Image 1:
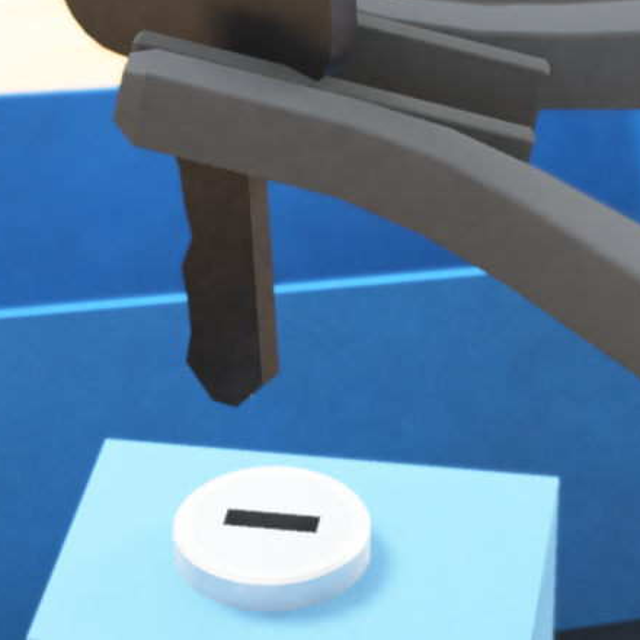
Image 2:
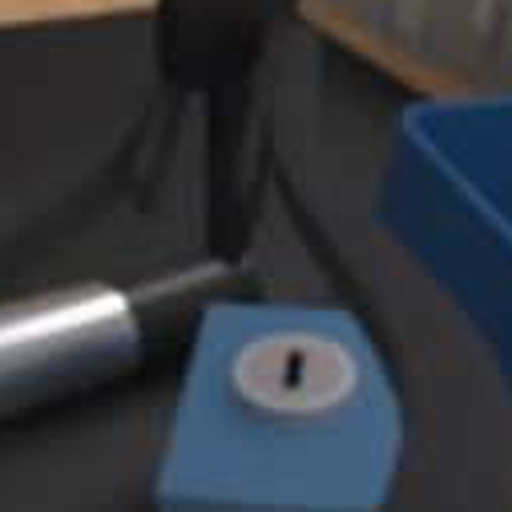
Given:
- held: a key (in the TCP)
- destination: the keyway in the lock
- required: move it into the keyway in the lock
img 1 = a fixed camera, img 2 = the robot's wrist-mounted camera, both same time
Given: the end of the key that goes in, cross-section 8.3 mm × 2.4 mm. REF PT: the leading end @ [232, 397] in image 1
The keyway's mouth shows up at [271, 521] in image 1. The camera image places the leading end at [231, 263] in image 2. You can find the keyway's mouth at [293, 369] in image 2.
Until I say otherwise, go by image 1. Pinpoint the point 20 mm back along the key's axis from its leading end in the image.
[217, 185]
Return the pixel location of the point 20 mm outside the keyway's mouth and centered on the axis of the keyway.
[267, 332]
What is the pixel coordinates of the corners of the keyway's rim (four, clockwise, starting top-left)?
[227, 508], [321, 516], [316, 534], [221, 525]
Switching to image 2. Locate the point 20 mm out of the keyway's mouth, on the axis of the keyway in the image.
[288, 264]
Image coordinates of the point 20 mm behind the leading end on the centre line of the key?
[231, 139]
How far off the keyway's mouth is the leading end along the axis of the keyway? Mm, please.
18.5 mm
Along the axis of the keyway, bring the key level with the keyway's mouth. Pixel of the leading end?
[239, 359]
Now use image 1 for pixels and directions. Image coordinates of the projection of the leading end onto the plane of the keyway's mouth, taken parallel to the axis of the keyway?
[238, 573]
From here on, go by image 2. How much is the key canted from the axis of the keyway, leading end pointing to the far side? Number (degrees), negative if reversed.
-2
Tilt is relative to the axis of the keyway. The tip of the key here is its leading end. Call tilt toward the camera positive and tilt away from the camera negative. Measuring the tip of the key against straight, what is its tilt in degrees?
+2°
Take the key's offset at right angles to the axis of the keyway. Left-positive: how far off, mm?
7.7 mm
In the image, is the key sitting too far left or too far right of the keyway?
Left
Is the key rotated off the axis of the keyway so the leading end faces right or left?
Left
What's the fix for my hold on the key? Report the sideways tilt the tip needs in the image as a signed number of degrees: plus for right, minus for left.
3°
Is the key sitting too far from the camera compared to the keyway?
Yes
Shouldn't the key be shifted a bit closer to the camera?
Yes
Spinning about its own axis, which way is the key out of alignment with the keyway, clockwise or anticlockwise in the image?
It's out clockwise.
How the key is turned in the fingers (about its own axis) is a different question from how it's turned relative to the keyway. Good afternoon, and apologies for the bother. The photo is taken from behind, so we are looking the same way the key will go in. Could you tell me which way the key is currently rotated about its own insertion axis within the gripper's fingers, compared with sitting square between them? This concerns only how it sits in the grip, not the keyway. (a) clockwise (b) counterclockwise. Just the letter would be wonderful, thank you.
a
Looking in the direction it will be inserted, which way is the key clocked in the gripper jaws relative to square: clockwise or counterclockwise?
Clockwise
